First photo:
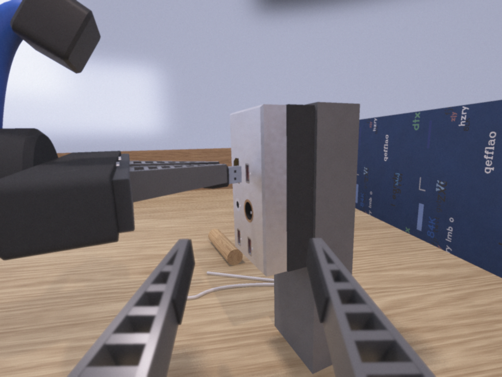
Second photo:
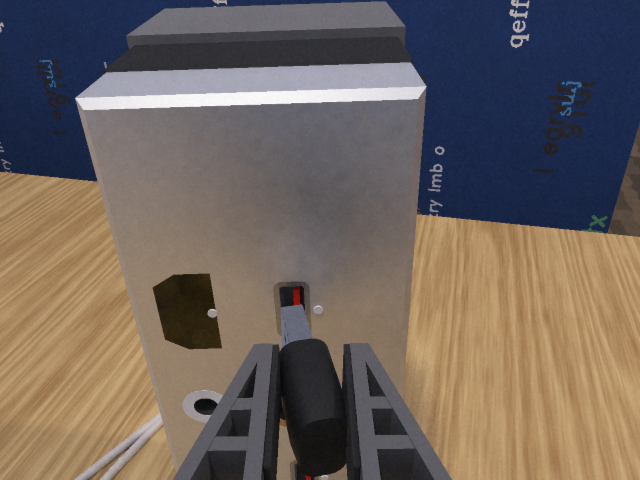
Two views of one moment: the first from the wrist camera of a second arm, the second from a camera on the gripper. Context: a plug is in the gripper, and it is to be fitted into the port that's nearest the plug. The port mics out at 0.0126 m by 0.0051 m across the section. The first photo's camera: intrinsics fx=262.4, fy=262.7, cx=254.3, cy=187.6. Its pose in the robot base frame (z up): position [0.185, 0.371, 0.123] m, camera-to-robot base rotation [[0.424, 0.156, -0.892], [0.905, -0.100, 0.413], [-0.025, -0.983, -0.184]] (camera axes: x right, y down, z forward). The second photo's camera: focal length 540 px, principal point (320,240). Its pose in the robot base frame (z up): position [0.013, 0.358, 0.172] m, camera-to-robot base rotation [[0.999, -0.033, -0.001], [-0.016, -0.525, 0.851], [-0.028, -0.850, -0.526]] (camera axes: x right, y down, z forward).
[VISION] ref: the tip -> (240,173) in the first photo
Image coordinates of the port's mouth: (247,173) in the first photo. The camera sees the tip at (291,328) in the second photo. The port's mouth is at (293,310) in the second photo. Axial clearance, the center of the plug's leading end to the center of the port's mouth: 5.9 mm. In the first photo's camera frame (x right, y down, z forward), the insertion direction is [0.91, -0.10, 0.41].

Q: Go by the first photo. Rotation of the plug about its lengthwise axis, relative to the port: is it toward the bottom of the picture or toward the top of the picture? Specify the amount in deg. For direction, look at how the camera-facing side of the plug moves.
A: down, 1.9 degrees

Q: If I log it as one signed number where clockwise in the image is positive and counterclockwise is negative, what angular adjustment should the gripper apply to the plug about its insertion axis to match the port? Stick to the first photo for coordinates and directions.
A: -1.9°

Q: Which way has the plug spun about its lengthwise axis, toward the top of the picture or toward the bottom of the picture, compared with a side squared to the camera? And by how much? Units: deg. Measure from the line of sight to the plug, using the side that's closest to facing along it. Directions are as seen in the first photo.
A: Can't tell exactly from this view: probably between 11.0 degrees up and 18.0 degrees down. A closer look or another angle would help.

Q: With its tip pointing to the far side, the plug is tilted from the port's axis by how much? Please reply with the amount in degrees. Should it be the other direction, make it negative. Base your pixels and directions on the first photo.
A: 11.4

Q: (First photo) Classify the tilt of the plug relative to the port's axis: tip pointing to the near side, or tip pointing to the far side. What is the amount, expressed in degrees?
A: far side, 11.4 degrees

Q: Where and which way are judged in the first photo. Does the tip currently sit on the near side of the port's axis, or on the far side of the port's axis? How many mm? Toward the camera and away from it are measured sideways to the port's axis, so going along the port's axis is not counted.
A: 0 mm

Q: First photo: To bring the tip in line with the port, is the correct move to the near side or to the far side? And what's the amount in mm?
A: 0 mm

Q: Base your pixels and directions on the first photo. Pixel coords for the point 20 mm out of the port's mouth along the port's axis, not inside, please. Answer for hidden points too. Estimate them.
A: (221,175)

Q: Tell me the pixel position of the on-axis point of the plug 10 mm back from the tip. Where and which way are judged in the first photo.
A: (228,175)

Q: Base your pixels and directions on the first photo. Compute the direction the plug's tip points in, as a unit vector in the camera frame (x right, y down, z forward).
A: [0.80, -0.13, 0.58]

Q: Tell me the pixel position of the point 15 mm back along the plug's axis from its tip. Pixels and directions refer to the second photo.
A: (306,381)

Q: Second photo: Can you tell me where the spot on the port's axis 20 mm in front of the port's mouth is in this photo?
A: (290,379)

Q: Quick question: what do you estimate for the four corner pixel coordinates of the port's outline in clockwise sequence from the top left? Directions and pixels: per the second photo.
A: (279,286), (303,285), (306,332), (282,332)

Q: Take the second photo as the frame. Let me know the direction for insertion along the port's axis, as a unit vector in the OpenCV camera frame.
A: [-0.02, -0.53, 0.85]

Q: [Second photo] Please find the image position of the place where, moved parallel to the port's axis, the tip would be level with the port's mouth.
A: (292,310)

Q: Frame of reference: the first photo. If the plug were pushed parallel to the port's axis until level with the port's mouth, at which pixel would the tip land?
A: (247,173)
